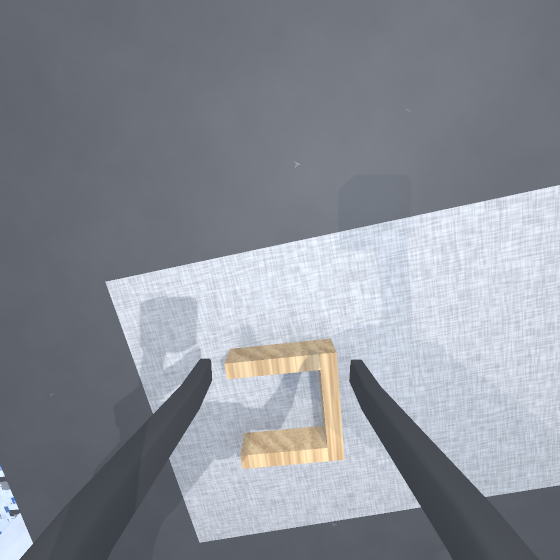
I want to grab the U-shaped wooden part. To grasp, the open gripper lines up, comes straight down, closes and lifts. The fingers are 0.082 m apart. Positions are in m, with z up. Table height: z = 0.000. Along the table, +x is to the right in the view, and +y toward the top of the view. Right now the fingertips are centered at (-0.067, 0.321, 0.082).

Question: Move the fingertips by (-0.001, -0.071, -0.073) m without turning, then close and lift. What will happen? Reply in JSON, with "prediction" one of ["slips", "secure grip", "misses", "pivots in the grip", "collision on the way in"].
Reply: {"prediction": "collision on the way in"}

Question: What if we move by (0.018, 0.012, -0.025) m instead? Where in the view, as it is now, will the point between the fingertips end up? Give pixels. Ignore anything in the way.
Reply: (307, 334)

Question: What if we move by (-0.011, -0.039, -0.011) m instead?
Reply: (264, 414)

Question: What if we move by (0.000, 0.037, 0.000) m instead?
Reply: (280, 311)

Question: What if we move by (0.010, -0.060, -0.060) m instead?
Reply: (292, 396)

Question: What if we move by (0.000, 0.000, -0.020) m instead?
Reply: (280, 354)

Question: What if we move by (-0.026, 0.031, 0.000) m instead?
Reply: (234, 321)

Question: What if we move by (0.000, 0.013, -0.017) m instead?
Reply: (280, 338)

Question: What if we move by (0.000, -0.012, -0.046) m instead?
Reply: (280, 352)
